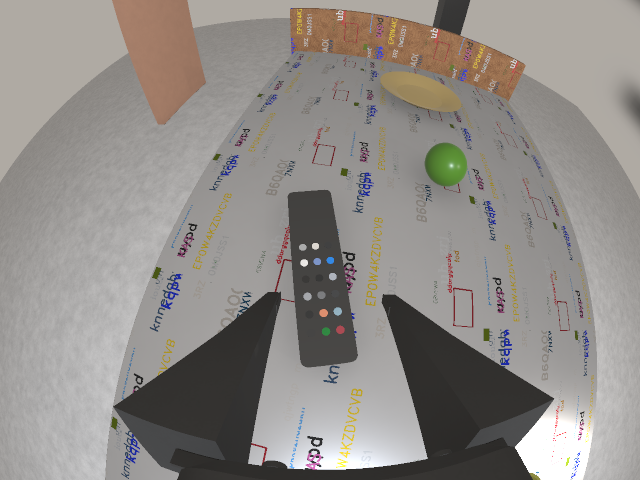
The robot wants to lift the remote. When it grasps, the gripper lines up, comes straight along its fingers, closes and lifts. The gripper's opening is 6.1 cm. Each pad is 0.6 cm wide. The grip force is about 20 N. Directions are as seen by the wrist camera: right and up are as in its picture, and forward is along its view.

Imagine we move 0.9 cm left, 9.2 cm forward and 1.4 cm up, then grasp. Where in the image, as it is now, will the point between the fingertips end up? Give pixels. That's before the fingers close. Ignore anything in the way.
(318, 261)

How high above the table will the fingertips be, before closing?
1.0 cm

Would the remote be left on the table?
No
